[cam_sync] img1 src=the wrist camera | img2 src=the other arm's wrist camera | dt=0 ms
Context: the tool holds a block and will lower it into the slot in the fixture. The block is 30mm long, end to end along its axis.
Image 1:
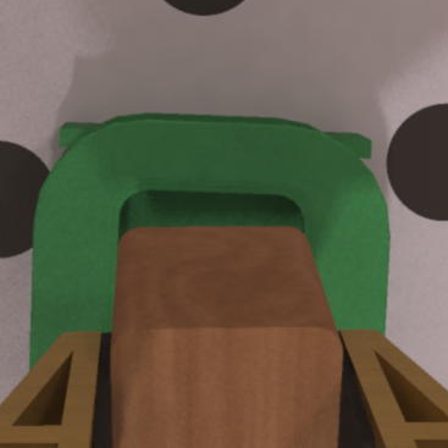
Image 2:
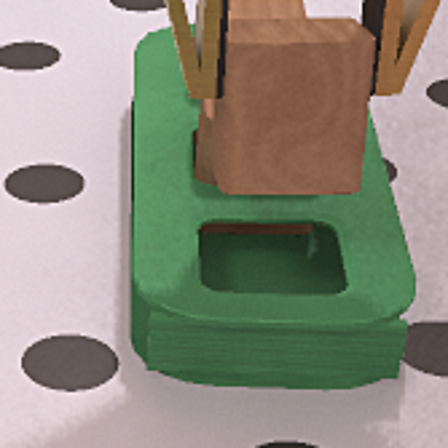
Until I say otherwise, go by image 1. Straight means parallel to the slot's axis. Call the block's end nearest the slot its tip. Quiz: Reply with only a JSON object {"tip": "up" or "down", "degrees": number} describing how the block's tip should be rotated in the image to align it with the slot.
{"tip": "down", "degrees": 13}
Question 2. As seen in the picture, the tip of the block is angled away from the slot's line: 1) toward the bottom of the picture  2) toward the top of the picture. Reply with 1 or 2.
2
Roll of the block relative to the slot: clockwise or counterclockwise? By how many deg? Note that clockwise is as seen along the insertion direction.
counterclockwise, 2 deg
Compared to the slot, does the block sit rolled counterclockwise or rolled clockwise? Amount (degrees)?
counterclockwise, 2 deg
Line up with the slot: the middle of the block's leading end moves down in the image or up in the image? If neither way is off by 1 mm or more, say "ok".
ok
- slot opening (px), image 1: [209, 285]
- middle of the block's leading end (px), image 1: [212, 313]
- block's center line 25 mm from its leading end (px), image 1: [223, 408]
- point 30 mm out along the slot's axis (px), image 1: [219, 335]
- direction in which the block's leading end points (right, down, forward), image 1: [-0.02, -0.30, 0.95]
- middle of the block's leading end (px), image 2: [282, 176]
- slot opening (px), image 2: [270, 251]
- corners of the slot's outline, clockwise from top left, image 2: [197, 214], [335, 217], [351, 291], [201, 288]
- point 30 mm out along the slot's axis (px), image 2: [287, 124]
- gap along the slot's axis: 18.2 mm
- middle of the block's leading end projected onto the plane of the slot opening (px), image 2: [272, 251]
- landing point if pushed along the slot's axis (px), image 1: [207, 284]
